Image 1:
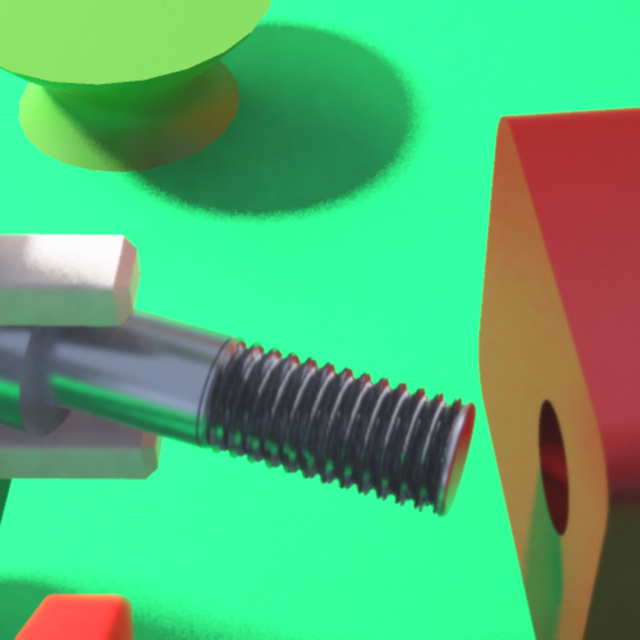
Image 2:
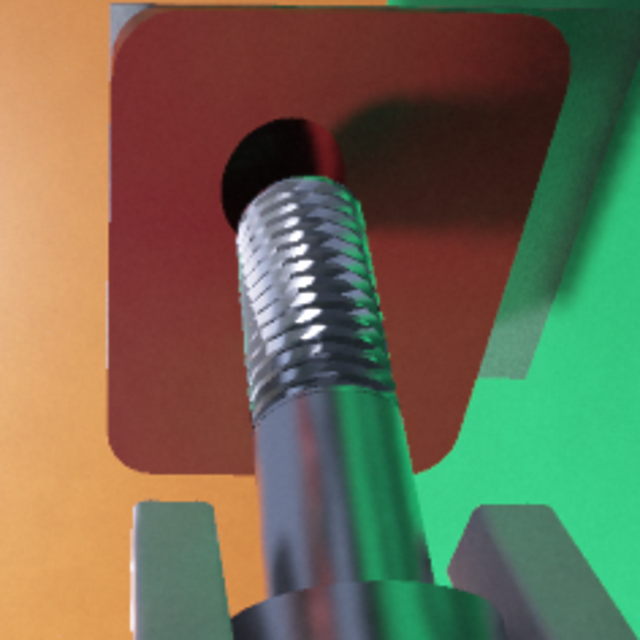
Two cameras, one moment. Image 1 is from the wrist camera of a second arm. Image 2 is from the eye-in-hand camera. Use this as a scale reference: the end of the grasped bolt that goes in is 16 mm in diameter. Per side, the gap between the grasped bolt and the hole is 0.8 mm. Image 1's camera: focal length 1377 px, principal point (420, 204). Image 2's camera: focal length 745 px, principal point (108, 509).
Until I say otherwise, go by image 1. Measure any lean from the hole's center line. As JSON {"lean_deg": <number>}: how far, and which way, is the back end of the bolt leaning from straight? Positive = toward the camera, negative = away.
{"lean_deg": -14}
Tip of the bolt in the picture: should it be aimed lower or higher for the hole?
higher
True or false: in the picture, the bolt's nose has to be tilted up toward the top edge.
True
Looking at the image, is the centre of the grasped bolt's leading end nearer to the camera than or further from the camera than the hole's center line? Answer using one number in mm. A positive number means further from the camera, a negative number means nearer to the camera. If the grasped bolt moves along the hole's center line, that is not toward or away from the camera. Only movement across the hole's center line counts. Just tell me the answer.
1.5
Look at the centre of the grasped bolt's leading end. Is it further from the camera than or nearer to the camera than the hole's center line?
further
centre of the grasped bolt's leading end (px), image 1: (460, 460)
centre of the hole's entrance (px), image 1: (553, 467)
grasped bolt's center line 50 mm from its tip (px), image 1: (109, 361)
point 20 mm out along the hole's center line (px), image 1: (400, 481)
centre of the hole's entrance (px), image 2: (282, 187)
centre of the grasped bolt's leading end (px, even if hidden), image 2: (297, 226)
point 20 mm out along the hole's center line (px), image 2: (314, 222)
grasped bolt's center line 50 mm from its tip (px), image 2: (344, 574)
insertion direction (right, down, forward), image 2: [0.00, -0.57, 0.82]
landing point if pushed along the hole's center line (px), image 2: (280, 205)
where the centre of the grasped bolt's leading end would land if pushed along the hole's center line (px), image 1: (549, 452)
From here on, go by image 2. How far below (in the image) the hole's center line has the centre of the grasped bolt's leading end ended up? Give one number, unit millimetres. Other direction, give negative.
2.5
